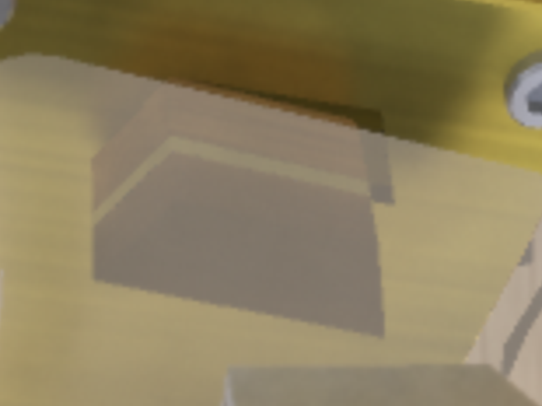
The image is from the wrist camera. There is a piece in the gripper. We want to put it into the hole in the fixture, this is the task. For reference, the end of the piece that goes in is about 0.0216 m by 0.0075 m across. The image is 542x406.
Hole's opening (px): (270, 141)
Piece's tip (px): (246, 140)
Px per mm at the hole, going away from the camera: 11.3
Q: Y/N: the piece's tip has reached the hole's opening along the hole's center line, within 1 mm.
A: Yes
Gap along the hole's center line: 0.4 mm
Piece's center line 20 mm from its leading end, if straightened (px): (267, 341)
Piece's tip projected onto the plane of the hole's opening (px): (246, 136)
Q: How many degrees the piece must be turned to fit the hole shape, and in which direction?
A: 4° counterclockwise
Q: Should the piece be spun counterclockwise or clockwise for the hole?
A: Counterclockwise
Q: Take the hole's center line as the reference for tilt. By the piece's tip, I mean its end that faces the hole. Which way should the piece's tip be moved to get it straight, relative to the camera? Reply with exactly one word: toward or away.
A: toward
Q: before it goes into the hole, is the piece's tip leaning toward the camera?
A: no
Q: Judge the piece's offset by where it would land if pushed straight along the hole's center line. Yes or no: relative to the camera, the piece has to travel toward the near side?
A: No
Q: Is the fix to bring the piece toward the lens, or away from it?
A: Away from the lens, 0.7 mm.
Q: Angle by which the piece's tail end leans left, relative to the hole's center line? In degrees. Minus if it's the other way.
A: 0
